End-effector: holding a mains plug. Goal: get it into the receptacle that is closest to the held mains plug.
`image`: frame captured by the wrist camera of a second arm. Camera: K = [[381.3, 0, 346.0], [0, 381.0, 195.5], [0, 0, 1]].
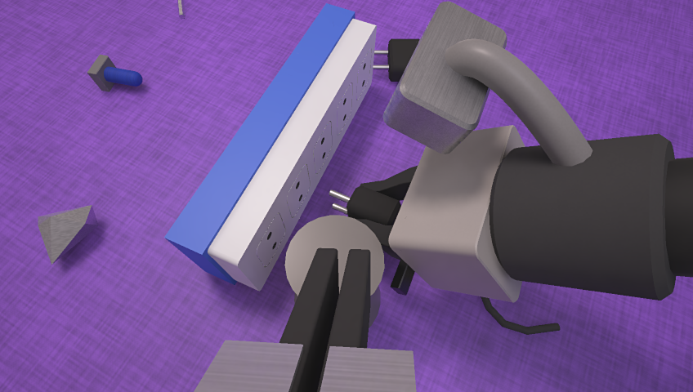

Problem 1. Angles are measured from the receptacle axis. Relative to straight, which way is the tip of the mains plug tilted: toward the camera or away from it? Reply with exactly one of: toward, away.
away

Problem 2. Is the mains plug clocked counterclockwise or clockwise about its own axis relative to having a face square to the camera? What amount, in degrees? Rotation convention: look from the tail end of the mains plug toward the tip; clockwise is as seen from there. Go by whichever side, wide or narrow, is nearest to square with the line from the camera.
clockwise, 23.2°

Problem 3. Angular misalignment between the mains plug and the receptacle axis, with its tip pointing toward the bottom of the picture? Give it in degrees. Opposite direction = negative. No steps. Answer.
-1.3

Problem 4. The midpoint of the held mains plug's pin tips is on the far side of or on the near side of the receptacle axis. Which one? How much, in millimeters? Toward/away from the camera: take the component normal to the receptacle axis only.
Hard to tell from this view: probably between 6.0 mm to the near side and 5.0 mm to the far side. I'd look again from closer, or from another side.
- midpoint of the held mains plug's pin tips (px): (331, 199)
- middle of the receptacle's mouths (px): (299, 191)
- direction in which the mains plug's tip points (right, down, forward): [-0.89, -0.37, 0.27]
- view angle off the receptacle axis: 73.1°
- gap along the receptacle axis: 24.0 mm
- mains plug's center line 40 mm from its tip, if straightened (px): (386, 220)
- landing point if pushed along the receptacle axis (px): (299, 186)
